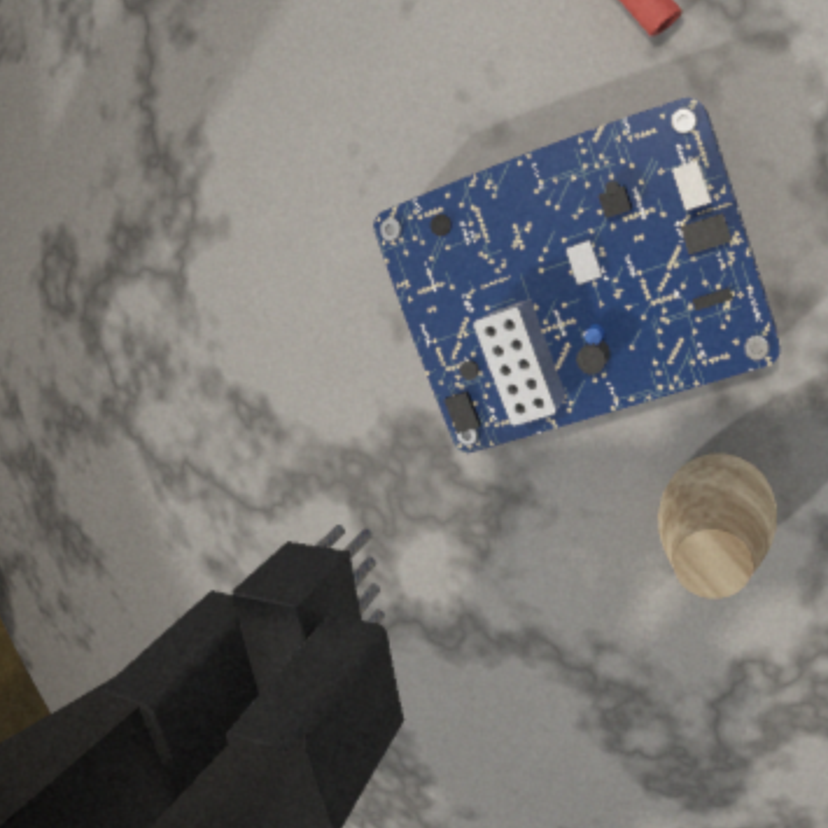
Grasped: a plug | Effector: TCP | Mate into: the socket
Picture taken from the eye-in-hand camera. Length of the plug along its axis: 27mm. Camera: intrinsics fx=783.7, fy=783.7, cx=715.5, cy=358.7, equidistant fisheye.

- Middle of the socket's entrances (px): (514, 367)
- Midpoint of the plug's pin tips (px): (361, 586)
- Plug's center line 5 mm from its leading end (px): (349, 601)
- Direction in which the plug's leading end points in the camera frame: [0.04, -0.24, 0.97]
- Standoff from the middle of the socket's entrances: 75.1 mm
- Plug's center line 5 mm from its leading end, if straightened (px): (349, 601)
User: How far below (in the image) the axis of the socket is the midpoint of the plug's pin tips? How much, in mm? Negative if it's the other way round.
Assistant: 17.8
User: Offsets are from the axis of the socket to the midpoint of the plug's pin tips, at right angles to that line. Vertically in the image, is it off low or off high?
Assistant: Low
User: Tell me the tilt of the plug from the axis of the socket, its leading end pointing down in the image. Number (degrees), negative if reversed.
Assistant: 0
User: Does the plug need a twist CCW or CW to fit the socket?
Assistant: It needs a 20° twist CCW.
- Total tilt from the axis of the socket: 0 degrees
